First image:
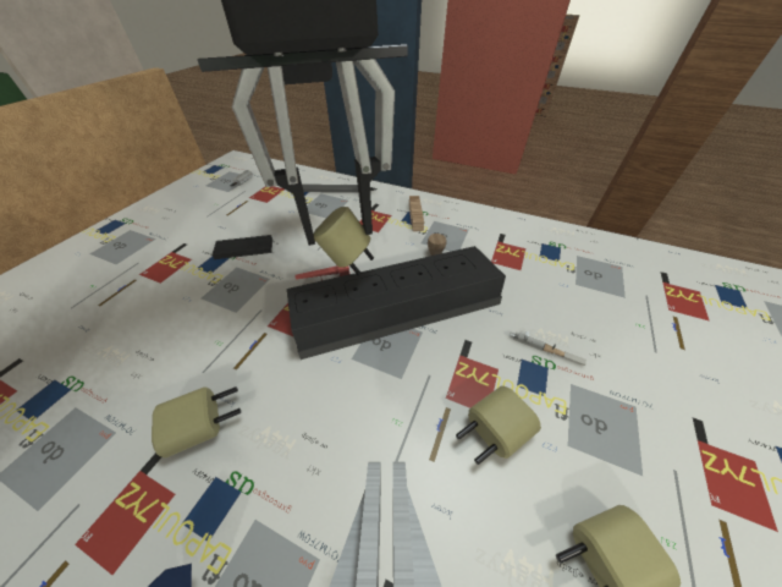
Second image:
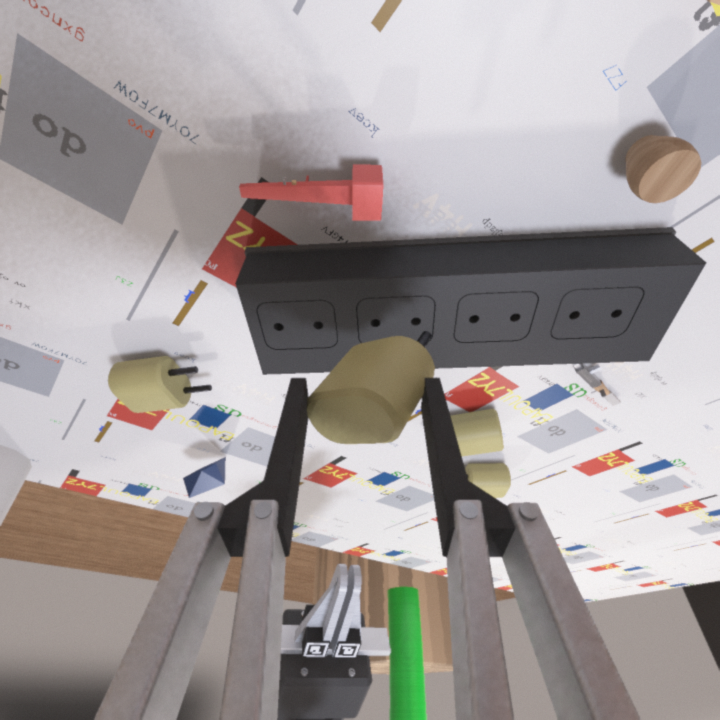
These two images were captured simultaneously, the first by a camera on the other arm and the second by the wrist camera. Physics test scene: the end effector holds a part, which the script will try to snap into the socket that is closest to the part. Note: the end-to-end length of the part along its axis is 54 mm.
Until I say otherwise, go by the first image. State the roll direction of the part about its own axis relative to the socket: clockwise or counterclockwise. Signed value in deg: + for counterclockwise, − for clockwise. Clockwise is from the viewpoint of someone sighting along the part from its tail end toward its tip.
28
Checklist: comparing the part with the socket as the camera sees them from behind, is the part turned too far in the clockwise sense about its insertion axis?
No
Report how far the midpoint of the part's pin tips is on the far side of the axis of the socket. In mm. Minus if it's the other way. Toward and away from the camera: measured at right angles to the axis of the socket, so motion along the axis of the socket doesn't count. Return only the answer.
5.9
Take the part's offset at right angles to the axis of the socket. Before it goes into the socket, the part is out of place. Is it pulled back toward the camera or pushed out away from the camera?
Pushed out
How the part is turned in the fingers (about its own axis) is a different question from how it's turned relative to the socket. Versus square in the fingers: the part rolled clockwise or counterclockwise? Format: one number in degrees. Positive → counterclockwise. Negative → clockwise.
30
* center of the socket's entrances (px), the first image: (365, 286)
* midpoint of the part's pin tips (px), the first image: (366, 266)
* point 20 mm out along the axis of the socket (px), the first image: (362, 269)
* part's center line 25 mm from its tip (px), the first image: (350, 247)
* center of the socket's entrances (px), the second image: (395, 322)
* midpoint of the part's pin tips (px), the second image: (408, 338)
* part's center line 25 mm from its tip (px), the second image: (383, 372)
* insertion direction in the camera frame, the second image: [0.00, -0.68, 0.73]
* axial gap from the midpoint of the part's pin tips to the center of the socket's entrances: 18.4 mm
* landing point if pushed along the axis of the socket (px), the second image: (404, 313)
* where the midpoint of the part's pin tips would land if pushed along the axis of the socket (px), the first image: (368, 282)
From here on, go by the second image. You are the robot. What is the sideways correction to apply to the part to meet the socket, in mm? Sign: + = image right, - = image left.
-4.7 mm
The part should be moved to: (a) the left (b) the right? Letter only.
a
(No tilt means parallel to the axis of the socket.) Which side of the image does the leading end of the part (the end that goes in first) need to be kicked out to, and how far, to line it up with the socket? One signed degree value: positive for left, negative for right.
26°
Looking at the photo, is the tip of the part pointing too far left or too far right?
It's pointing too far right.
